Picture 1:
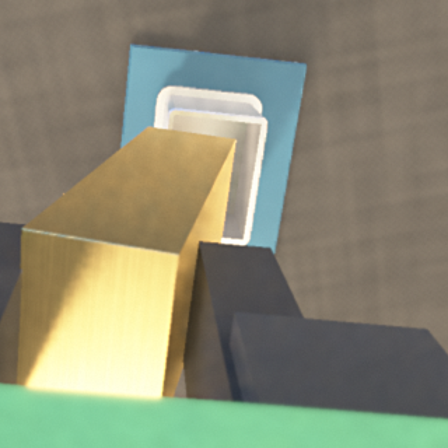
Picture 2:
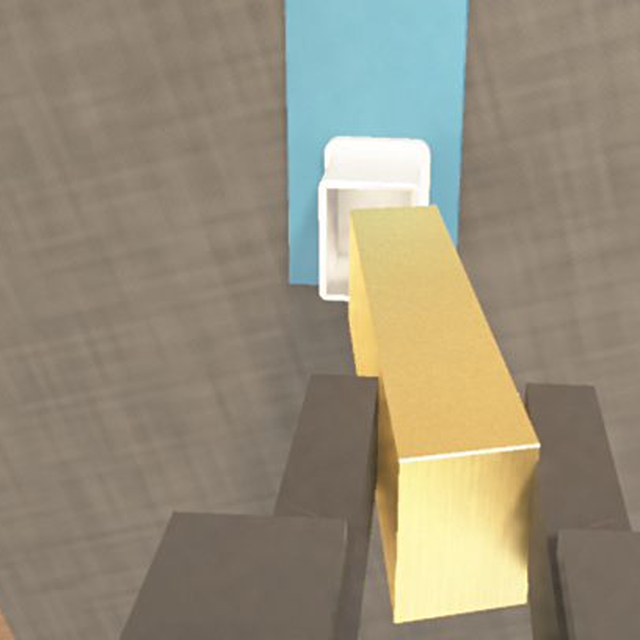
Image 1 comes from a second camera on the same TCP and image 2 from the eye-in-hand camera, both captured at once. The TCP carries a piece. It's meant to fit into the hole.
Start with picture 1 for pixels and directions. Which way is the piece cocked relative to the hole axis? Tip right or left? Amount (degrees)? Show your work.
Tip at [184, 193]
50 mm back along its center line: [136, 270]
If it were straight, that would be at [201, 278]
The difference has a component of 59.7 px left
At about 6.15 px/mm, that's 59.7 / 6.15 = 9.7 mm
Its rear end leans asin(9.7 / 50) = 11° that way, so its tip points right
Answer: 11° right

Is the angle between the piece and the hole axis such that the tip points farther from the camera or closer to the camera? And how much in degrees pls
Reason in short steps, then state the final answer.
Tip at [184, 193]
50 mm back along its center line: [136, 270]
If it were straight, that would be at [201, 278]
The difference has a component of 21.5 px closer to the camera
At about 5.72 px/mm, that's 21.5 / 5.72 = 3.8 mm
Its rear end leans asin(3.8 / 50) = 4° that way, so its tip points farther from the camera
Answer: 4° farther
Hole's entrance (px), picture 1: [210, 179]
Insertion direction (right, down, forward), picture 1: [-0.03, -0.33, 0.94]
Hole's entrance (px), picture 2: [368, 244]
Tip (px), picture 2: [392, 262]
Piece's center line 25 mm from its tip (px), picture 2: [408, 324]
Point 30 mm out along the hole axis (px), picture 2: [353, 313]
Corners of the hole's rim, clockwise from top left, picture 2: [325, 187], [412, 190], [409, 298], [325, 295]
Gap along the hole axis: 10.6 mm
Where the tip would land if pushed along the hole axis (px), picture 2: [395, 240]
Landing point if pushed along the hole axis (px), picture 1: [182, 181]

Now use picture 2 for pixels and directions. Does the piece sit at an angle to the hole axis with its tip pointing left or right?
Left
